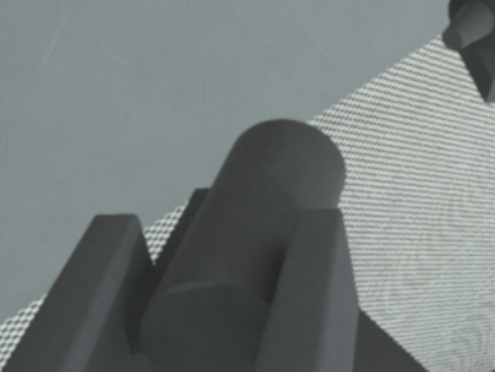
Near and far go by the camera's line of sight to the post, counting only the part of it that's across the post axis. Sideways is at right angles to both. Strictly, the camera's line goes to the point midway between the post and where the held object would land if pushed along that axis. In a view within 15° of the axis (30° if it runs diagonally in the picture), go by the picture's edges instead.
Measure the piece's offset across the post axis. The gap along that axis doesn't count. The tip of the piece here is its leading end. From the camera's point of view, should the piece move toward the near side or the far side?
Toward the near side.
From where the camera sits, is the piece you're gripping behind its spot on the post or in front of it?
Behind
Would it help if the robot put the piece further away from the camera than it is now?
No
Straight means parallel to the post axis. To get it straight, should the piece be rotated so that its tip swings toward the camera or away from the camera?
Toward the camera
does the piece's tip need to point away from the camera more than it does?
no
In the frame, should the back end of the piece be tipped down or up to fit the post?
up
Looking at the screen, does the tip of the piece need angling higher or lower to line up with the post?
Lower
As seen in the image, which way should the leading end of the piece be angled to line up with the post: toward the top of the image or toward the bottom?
bottom
